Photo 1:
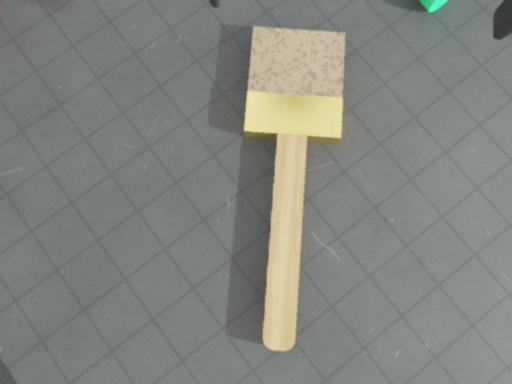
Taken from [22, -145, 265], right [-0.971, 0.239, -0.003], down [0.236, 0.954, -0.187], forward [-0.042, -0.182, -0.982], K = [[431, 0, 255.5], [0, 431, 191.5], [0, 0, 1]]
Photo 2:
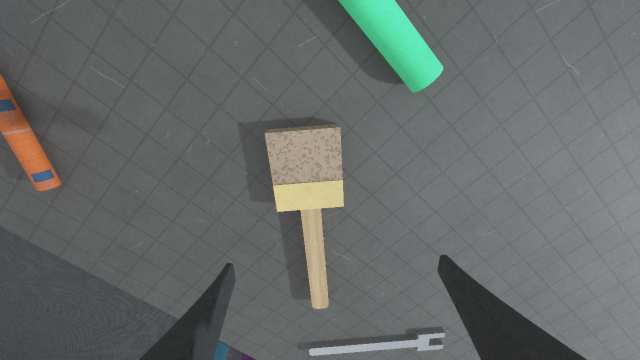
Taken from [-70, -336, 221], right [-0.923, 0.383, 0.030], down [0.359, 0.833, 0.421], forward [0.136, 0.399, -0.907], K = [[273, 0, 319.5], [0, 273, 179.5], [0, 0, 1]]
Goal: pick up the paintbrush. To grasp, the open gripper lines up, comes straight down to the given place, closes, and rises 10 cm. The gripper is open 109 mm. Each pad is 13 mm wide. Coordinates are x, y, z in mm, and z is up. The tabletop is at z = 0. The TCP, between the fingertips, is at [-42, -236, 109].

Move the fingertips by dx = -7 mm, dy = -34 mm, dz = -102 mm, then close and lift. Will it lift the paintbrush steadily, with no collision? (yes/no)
yes
